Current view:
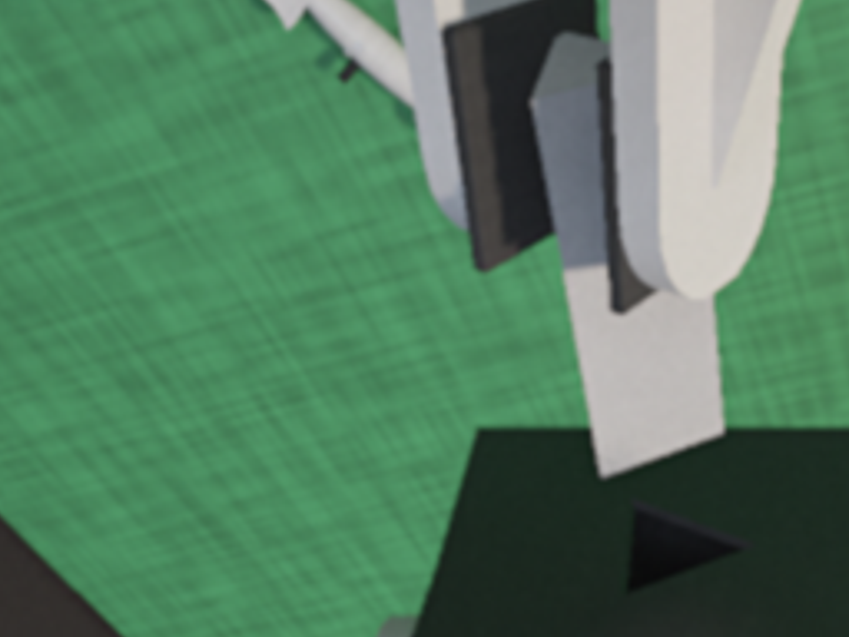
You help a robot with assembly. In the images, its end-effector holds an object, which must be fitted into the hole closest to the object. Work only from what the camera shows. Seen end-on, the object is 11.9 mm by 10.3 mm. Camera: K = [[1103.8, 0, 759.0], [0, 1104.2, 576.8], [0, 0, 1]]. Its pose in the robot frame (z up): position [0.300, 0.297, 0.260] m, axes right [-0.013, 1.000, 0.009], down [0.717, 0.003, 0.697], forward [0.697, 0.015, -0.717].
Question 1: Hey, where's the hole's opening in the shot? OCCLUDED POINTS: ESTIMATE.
(668, 545)

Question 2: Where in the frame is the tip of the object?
(647, 433)

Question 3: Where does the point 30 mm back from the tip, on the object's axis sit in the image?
(600, 101)

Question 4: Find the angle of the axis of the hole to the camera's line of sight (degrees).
49°

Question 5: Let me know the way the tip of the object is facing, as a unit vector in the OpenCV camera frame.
[0.04, 0.69, 0.72]

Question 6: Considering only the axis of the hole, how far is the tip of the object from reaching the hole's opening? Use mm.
12.0 mm

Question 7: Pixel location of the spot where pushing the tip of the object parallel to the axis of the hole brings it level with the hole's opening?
(654, 534)

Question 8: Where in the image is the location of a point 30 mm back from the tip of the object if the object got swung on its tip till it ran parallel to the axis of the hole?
(624, 91)

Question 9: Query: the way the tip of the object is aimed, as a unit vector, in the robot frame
[1.00, 0.05, -0.03]

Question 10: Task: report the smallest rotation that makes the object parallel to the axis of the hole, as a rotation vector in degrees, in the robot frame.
[0, -4, -3]

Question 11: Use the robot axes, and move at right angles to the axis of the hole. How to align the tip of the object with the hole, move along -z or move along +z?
+z

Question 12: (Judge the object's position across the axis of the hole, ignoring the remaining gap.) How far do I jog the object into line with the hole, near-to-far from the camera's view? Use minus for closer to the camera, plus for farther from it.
-1.8 mm

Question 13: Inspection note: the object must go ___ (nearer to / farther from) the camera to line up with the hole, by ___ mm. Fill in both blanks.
Nearer to, 1.8 mm

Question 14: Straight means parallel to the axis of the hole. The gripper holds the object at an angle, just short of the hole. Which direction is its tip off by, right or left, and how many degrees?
Right, 3 degrees

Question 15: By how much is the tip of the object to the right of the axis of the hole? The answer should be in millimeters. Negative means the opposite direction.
-1.3

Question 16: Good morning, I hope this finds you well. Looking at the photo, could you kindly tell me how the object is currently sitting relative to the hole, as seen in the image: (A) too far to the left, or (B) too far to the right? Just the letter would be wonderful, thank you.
A

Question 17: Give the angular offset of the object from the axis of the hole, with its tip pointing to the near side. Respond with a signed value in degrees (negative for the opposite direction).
-3

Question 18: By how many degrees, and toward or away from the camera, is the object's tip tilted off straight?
3 degrees, away from the camera.

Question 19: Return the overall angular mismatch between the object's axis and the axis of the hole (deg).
5°
